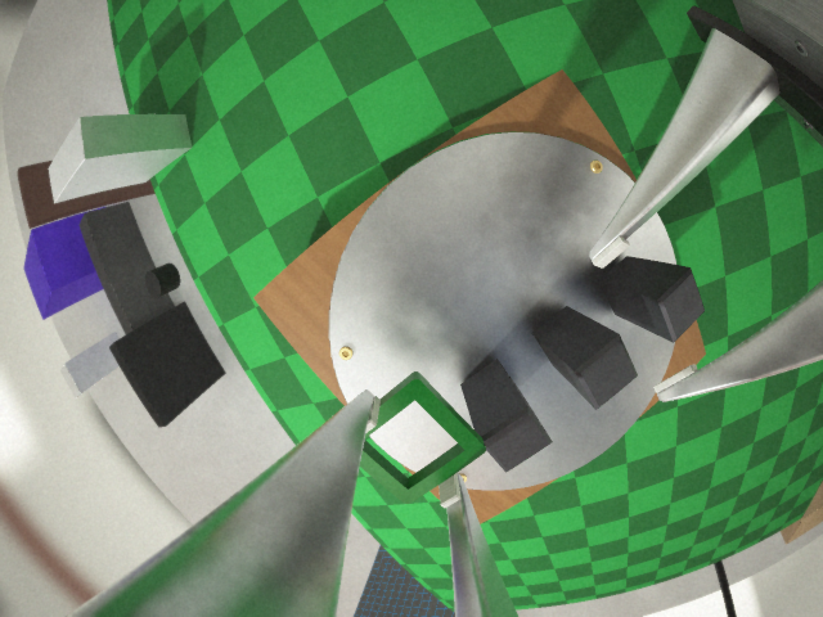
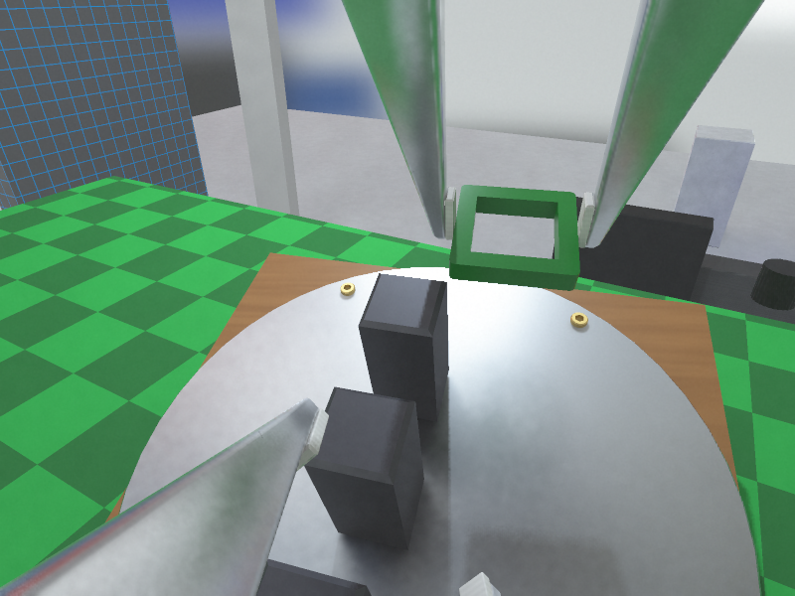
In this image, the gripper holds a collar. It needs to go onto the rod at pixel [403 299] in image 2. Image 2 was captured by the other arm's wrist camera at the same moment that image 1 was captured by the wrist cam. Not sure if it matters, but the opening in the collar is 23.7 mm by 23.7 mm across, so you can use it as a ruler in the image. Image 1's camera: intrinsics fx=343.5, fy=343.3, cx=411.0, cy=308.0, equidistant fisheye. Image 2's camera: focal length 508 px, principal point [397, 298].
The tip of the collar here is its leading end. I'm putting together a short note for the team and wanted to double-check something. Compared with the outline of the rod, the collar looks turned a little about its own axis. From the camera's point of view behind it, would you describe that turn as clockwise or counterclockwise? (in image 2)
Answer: Counterclockwise

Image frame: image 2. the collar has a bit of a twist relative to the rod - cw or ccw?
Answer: ccw

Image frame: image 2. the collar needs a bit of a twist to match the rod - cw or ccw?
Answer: cw

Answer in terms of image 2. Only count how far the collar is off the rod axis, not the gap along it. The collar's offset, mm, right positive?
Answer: 30.9 mm

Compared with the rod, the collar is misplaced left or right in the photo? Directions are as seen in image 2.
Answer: Right

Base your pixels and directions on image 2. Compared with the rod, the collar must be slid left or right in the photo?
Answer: Left

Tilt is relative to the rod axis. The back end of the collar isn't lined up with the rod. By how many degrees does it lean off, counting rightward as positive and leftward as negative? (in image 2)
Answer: +2.0°

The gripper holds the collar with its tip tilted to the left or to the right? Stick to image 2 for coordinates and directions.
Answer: The tip is tilted to the left.

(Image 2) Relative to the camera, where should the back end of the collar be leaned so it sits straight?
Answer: Away from the camera

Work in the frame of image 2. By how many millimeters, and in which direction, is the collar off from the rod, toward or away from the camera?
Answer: 21.0 mm away from the camera

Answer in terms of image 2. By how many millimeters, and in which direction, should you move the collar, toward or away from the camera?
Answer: 21.0 mm toward the camera

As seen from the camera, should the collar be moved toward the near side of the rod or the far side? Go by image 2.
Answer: near
